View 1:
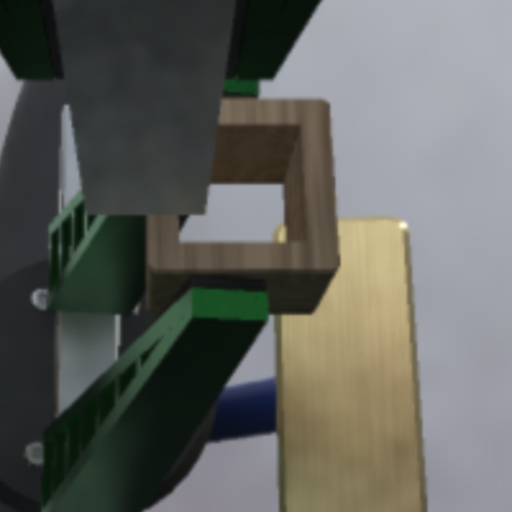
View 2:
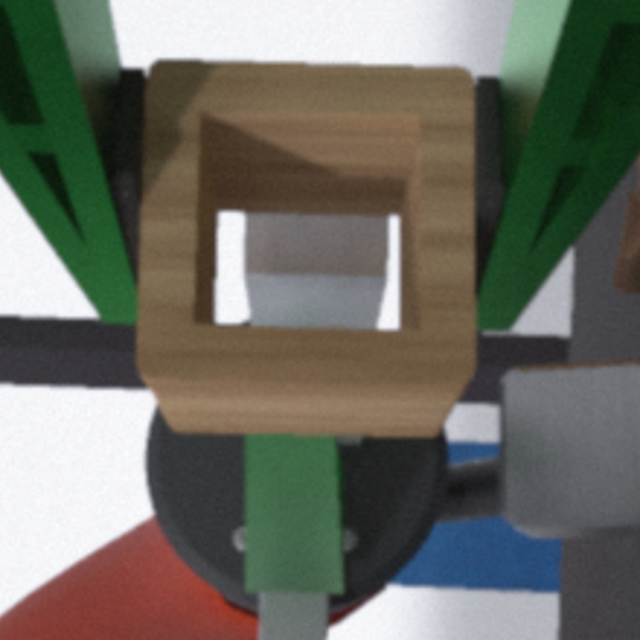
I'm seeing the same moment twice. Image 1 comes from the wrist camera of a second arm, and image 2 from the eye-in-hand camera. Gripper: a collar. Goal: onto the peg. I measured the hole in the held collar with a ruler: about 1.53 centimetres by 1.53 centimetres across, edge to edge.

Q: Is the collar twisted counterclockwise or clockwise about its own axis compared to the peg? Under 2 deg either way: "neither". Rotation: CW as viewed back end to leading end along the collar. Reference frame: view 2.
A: neither
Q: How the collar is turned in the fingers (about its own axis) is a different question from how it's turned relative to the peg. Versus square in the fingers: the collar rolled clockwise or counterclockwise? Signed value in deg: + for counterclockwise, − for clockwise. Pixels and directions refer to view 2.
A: 0.0
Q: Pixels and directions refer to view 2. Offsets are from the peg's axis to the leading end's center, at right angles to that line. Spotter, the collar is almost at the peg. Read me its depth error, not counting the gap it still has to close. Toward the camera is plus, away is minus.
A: +11.6 mm
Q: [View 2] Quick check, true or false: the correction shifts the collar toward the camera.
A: False
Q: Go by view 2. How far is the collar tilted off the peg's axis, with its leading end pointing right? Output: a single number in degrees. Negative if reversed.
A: 0.0
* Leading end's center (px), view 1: (241, 181)
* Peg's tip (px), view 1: (145, 160)
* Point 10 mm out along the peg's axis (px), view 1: (145, 193)
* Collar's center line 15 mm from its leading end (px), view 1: (232, 224)
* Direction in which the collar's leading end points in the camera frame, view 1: [0.00, -0.34, -0.94]
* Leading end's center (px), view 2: (307, 301)
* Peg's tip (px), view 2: (317, 205)
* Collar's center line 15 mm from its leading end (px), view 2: (308, 239)
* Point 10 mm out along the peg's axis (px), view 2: (318, 160)
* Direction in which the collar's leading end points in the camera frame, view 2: [-0.03, 0.14, 0.99]
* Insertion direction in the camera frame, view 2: [-0.03, 0.14, 0.99]
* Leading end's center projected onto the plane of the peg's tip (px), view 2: (307, 327)
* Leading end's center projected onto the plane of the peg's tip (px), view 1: (247, 155)
